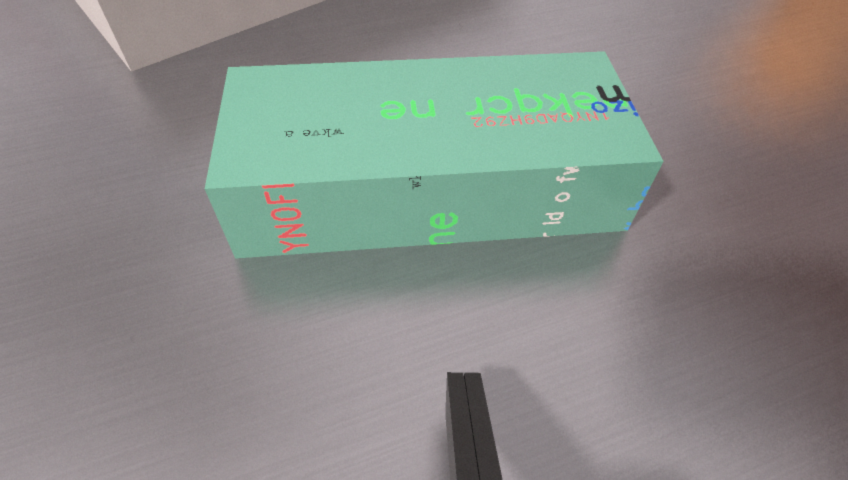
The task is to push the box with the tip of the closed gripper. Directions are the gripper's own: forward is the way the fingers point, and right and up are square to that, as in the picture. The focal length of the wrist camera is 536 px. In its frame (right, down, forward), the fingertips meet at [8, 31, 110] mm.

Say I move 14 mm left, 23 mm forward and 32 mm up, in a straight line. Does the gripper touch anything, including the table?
No.

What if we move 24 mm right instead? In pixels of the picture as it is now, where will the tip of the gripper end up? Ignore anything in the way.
[580, 393]

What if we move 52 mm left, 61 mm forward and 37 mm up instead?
[274, 161]

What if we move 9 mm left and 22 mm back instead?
[419, 463]

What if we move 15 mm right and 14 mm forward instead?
[522, 358]
